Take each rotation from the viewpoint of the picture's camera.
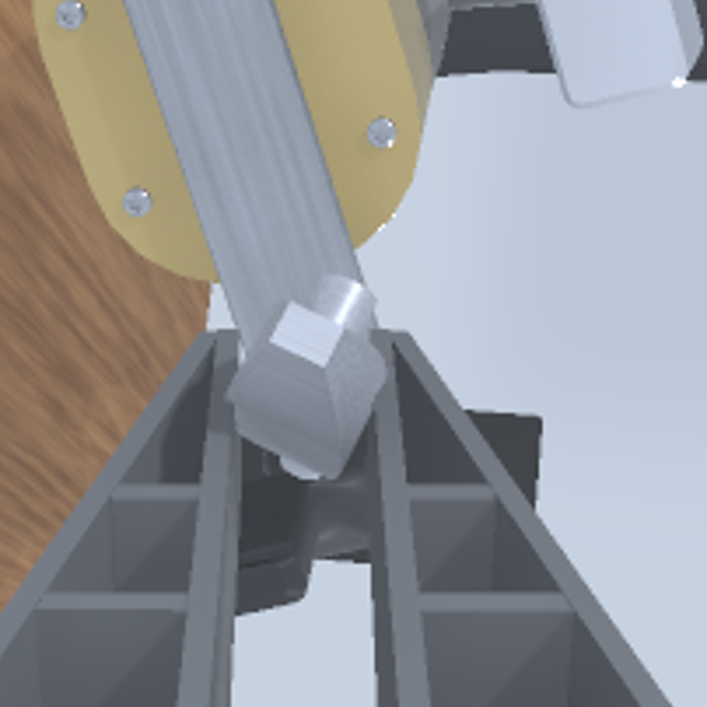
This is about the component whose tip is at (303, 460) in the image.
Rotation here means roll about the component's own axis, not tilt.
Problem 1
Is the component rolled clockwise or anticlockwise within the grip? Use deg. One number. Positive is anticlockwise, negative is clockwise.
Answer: -26.6

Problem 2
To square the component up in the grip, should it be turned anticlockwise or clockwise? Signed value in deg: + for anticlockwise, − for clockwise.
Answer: 26.6
